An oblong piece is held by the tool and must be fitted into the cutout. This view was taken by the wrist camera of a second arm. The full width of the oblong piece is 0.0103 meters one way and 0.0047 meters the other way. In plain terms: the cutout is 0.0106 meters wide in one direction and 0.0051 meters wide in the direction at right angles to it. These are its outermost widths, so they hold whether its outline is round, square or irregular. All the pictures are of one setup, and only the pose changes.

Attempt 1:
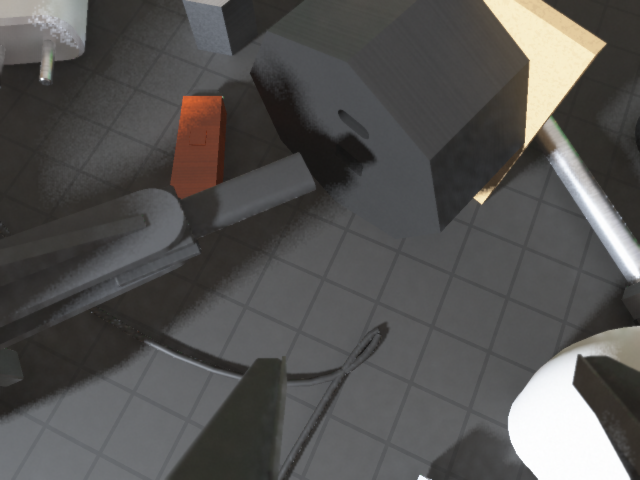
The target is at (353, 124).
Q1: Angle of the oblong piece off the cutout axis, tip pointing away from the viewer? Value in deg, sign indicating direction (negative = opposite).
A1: -8
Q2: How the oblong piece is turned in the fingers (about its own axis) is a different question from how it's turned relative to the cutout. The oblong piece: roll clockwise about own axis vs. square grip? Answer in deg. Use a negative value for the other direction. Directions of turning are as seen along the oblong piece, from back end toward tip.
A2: 0
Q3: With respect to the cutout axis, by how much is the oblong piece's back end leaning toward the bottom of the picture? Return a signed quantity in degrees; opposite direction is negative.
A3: -20
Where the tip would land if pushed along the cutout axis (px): (358, 123)

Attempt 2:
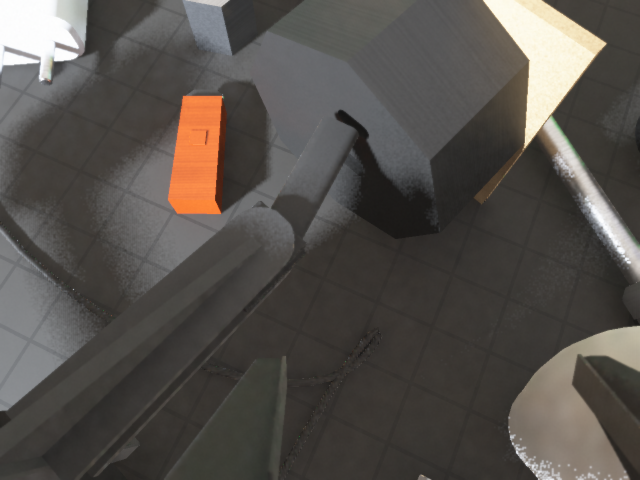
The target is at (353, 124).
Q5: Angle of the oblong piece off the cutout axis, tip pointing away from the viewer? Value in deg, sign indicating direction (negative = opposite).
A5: 5
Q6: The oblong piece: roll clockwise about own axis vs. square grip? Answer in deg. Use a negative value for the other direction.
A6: 0
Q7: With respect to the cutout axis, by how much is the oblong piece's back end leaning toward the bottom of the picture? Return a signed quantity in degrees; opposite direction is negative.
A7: 16
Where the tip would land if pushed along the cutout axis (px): (347, 120)

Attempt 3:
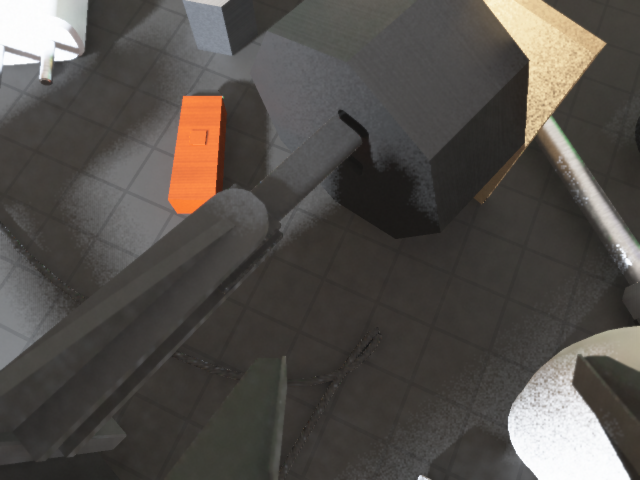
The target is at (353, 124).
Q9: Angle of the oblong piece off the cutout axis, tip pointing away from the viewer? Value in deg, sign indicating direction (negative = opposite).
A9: 0
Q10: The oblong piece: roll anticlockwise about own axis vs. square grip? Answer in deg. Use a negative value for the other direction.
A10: 0
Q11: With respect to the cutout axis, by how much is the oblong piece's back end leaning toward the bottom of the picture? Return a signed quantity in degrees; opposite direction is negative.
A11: 0
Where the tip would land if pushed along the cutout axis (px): (353, 124)

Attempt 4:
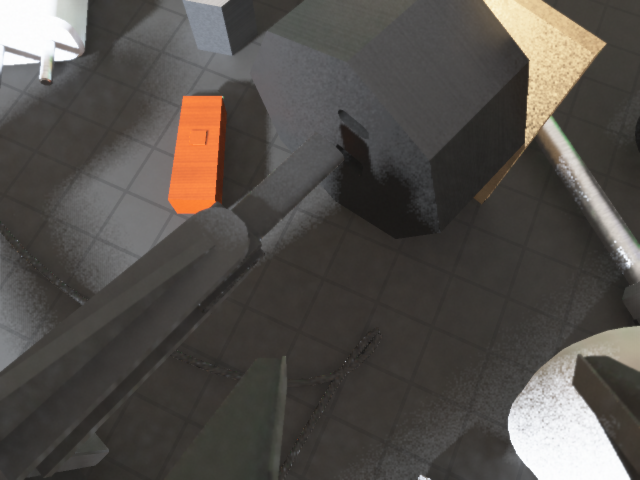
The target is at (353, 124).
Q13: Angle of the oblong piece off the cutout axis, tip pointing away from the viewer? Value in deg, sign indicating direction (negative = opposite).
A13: -1
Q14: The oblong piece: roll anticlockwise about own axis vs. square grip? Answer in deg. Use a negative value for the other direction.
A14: 0
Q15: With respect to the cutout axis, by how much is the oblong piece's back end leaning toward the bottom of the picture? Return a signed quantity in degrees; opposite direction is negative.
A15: 0
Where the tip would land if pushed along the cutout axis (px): (351, 126)

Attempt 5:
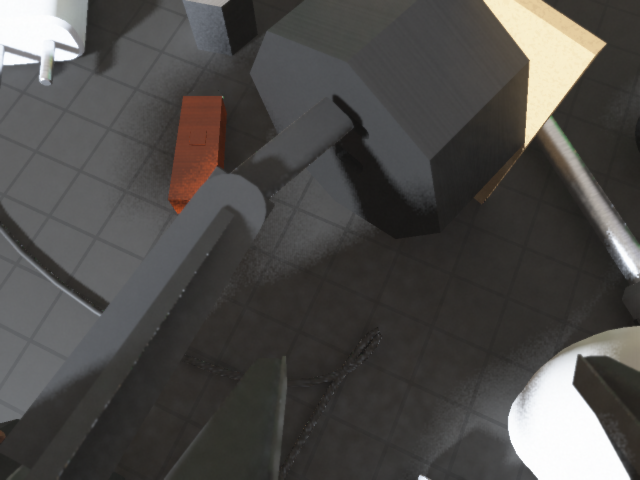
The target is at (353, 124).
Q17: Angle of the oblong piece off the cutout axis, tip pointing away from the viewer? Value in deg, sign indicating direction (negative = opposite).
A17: 0
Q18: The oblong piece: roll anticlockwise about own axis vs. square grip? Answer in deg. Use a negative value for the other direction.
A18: 11
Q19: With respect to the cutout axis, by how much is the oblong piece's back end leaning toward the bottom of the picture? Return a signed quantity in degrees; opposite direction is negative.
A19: -3
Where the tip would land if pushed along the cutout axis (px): (346, 105)

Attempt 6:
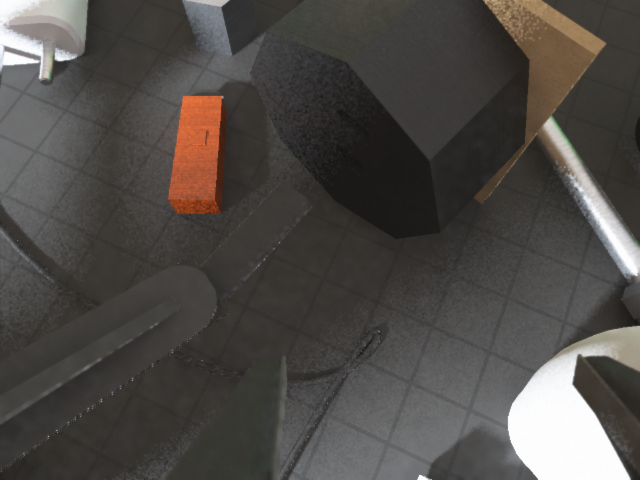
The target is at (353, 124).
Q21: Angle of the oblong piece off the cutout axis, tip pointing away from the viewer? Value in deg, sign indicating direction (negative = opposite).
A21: 2
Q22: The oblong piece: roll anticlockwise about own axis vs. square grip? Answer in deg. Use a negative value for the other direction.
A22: 18
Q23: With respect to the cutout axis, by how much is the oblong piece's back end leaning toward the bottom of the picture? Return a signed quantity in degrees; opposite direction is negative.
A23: 4
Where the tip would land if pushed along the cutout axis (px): (358, 136)

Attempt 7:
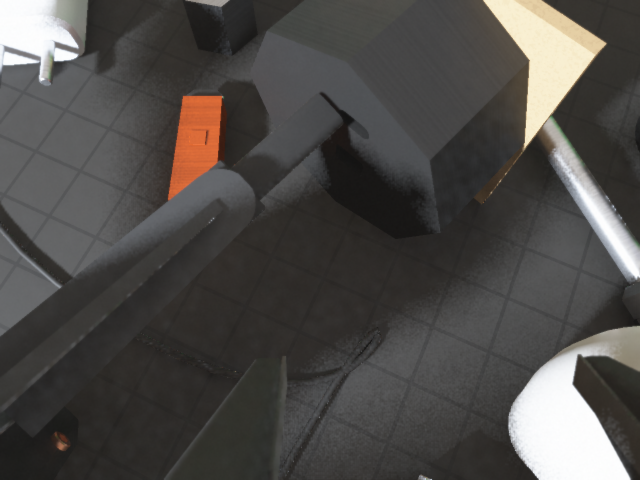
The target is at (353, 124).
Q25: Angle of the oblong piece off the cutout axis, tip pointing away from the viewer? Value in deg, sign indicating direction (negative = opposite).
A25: 0
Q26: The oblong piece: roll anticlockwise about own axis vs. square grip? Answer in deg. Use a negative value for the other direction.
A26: 3
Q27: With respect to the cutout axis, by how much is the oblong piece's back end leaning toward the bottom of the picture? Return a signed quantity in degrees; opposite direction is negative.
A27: 0
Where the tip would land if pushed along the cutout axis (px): (332, 105)

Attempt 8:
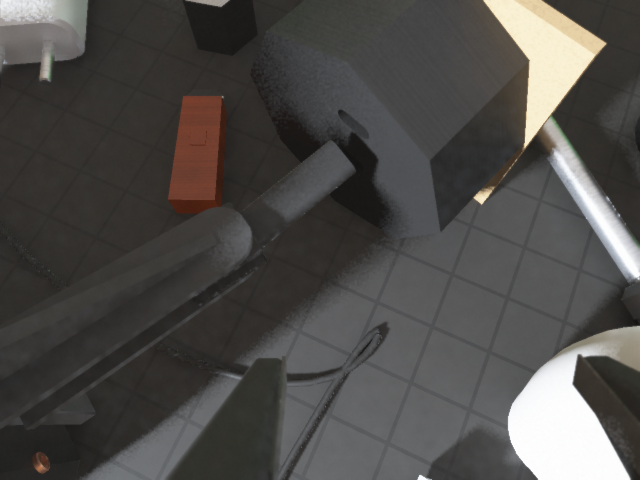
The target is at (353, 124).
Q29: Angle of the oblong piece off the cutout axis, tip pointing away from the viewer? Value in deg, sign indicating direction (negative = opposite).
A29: -8
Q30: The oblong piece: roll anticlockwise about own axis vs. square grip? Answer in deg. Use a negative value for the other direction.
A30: -16
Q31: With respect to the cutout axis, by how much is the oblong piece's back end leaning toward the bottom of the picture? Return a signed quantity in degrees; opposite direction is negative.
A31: -4
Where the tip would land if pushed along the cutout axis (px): (362, 137)
